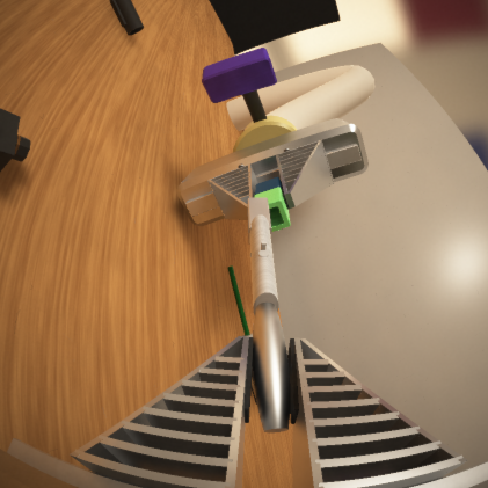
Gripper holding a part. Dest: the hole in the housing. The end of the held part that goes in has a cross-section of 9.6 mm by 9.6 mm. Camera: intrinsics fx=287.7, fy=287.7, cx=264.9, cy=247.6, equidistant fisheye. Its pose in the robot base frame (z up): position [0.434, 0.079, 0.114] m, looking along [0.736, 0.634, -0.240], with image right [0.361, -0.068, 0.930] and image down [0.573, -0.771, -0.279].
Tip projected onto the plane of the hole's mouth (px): (257, 203)
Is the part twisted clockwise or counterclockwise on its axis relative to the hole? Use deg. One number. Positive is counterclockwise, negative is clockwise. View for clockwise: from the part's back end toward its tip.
-22
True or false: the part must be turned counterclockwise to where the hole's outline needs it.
True
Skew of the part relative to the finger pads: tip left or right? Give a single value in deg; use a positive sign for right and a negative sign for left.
-5
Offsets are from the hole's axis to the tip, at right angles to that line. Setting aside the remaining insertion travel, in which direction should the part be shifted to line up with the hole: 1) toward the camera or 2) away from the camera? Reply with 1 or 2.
2
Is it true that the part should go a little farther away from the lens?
Yes
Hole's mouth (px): (271, 217)
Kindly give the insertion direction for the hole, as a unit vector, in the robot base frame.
[0.35, 0.94, -0.05]
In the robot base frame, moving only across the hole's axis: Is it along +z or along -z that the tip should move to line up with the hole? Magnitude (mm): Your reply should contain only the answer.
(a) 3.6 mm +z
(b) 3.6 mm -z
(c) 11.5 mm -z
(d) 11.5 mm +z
a
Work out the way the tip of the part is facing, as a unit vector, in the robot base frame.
[0.09, 1.00, -0.04]
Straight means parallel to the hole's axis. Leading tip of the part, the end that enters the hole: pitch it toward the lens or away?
Away
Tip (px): (257, 205)
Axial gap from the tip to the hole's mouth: 2.1 mm
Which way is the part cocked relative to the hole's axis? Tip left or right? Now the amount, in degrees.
5° left
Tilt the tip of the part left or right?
Right
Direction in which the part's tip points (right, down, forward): [-0.07, -0.70, 0.71]
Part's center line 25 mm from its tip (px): (260, 240)
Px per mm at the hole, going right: 2.0
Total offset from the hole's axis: 10.2 mm
